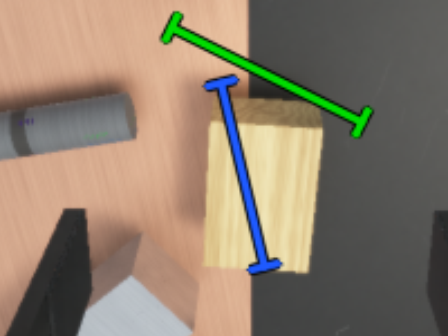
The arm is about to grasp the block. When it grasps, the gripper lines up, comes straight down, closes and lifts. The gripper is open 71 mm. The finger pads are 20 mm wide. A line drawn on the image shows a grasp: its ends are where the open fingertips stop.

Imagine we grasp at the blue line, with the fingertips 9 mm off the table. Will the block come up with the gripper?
Yes.
